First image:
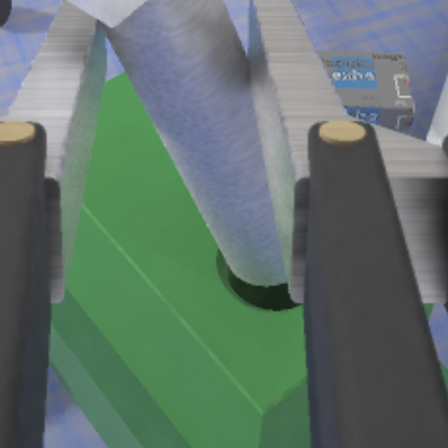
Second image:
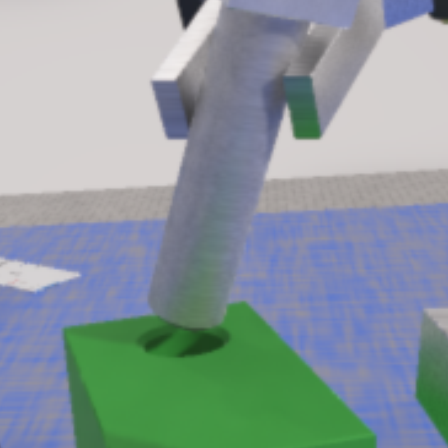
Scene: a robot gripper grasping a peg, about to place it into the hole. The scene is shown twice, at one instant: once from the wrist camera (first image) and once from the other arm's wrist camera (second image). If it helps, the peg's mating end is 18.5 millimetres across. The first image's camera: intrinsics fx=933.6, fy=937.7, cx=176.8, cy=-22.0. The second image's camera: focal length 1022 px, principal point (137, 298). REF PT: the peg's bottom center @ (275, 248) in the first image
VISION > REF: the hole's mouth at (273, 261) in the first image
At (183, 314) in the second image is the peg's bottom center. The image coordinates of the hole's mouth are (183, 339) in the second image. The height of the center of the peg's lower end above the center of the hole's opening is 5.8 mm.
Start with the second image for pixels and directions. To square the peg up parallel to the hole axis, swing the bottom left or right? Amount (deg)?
17 degrees right
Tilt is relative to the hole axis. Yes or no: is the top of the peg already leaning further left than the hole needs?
no
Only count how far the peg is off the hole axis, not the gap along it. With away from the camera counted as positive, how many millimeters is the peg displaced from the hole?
0.9 mm
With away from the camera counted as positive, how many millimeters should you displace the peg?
-0.9 mm
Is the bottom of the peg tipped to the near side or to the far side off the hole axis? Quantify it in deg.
10 degrees to the far side
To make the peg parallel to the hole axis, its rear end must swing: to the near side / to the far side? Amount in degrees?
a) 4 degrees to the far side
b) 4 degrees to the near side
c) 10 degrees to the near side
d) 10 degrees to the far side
d
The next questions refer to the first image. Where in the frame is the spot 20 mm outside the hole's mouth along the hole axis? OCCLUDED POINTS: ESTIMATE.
(280, 196)
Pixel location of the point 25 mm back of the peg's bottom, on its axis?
(235, 164)
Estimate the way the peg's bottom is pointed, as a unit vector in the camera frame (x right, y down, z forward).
[0.34, 0.75, 0.57]
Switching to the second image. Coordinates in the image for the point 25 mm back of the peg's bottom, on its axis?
(209, 219)
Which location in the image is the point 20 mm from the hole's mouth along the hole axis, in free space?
(177, 258)
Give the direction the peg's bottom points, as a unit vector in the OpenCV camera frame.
[-0.21, 0.86, 0.47]
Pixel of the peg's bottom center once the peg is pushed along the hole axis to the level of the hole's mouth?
(185, 337)
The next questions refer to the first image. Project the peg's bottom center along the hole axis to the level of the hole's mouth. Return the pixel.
(273, 266)
